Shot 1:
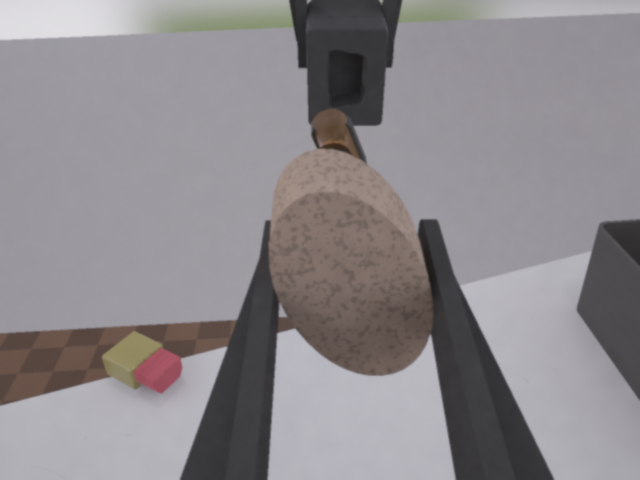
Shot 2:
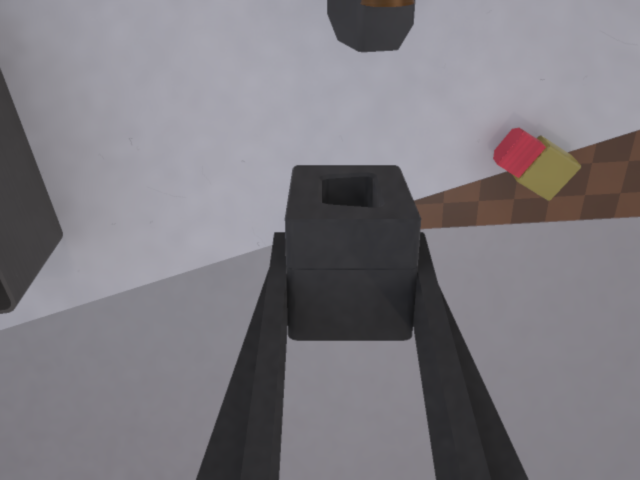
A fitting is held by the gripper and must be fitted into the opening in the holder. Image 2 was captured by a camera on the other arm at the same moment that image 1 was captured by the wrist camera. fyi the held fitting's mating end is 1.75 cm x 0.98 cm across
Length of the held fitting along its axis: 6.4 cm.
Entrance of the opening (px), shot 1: (346, 80)
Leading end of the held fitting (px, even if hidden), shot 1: (339, 137)
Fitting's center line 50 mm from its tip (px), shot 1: (349, 246)
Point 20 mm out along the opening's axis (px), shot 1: (348, 114)
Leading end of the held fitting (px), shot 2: (365, 43)
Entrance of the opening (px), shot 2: (349, 188)
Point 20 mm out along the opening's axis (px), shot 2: (351, 80)
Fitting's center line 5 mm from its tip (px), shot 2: (366, 14)
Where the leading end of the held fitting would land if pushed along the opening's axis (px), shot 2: (361, 182)
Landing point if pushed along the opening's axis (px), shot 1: (337, 91)
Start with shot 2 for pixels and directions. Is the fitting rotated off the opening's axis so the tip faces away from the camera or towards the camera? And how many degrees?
Away, 8°
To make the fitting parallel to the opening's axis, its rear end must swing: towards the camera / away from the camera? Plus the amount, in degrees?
Away, 8°
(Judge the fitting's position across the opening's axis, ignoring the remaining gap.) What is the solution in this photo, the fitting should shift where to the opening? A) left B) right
A
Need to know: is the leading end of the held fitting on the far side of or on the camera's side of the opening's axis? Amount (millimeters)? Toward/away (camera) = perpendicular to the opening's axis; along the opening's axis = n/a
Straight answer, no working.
Far side, 3.6 mm
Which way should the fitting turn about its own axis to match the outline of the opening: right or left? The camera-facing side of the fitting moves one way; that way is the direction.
Left
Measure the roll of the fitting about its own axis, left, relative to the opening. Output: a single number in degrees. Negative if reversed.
-22
